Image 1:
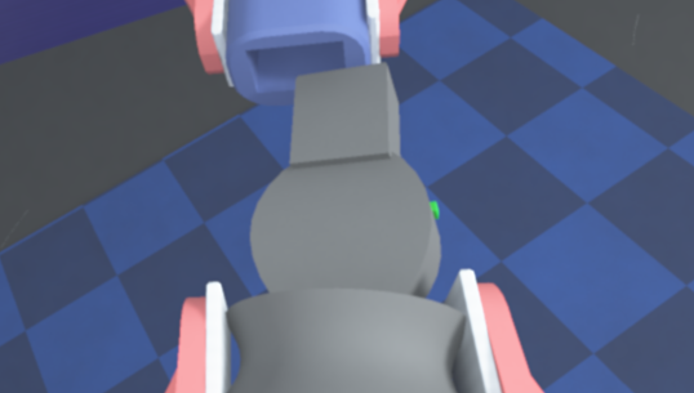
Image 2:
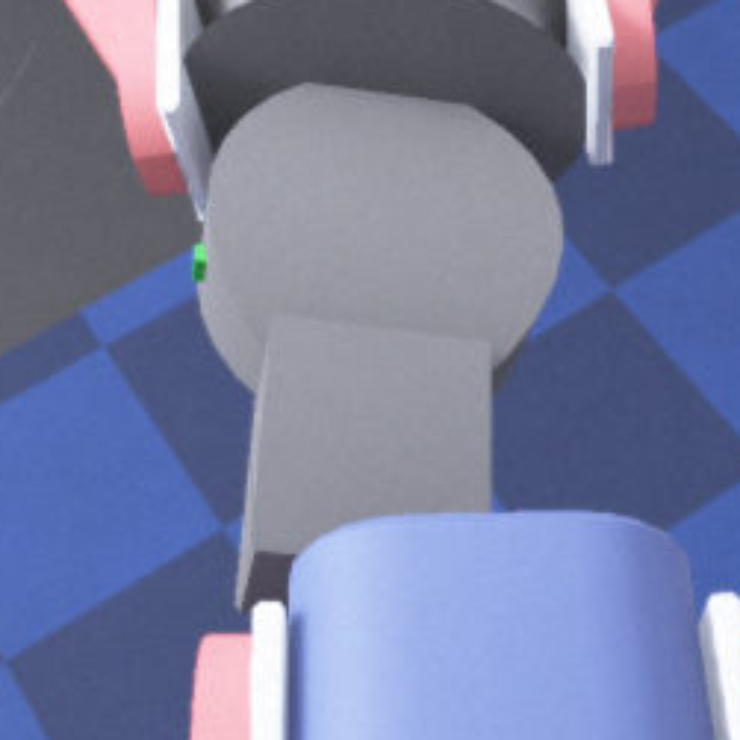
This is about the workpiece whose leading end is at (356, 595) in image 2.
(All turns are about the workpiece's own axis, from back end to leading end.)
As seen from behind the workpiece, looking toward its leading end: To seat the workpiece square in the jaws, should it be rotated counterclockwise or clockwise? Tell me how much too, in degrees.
Clockwise, 17°
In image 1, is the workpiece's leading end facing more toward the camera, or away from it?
Away
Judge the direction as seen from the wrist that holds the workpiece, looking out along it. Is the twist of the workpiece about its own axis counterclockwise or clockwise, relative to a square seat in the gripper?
Counterclockwise
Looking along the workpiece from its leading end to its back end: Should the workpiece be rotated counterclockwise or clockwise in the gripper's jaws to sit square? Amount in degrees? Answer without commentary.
Counterclockwise, 17°
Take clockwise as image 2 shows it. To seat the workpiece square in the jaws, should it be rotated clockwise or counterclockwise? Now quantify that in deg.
Counterclockwise, 17°
